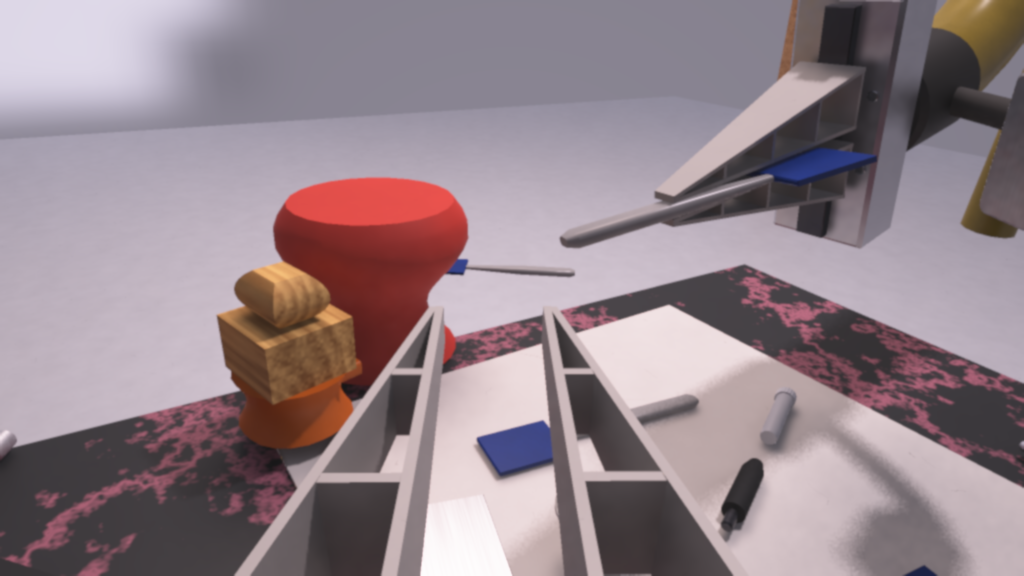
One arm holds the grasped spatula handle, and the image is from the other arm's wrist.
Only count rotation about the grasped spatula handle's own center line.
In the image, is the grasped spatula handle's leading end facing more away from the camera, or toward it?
Toward
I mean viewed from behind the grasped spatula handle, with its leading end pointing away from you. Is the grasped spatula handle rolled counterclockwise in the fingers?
No
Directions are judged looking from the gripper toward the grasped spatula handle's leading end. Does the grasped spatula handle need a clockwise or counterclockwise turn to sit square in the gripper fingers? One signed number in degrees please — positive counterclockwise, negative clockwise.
+8
